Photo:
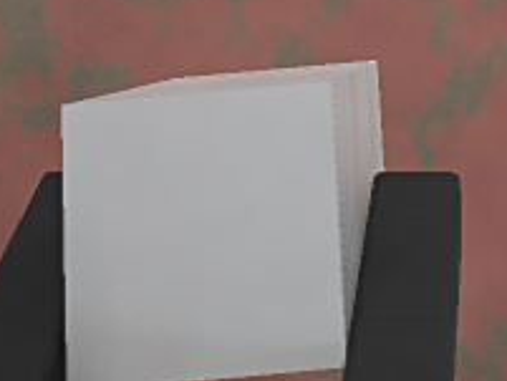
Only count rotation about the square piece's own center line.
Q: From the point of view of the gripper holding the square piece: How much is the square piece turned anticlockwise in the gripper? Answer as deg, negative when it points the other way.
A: 5
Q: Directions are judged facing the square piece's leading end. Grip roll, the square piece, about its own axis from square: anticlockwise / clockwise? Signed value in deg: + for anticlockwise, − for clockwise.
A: -5
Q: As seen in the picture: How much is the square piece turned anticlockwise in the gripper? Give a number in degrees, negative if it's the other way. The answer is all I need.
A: 5
